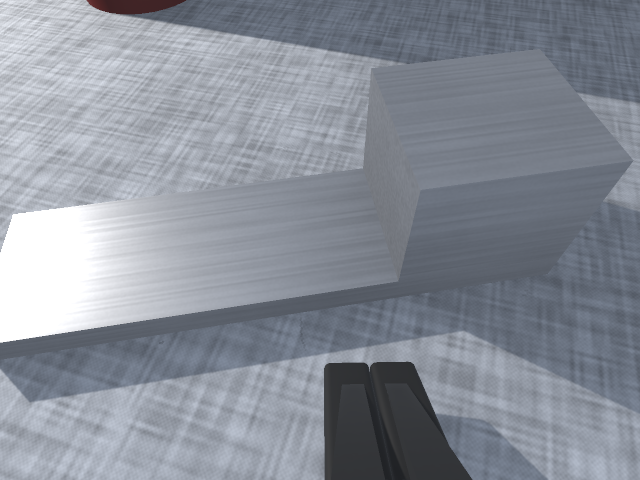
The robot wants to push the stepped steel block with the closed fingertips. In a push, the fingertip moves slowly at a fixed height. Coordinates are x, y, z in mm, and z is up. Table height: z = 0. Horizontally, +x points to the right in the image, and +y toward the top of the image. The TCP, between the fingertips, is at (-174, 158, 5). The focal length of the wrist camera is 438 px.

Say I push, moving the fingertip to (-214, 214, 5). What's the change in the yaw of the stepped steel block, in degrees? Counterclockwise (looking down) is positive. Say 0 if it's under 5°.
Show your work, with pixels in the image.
The push goes from (369, 384) to (231, 208).
In the image, it goes mostly up.
The center of mass is at (373, 203). Projected to the push's height, it's at (370, 228).
The push's line passes left of the center of mass.
Pushing up, left of the center of mass, turns it clockwise.
Answer: -33

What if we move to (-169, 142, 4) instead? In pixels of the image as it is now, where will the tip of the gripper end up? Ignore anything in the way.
(394, 458)

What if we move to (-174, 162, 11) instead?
(369, 359)

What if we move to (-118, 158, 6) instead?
(604, 381)

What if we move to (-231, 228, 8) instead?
(185, 172)
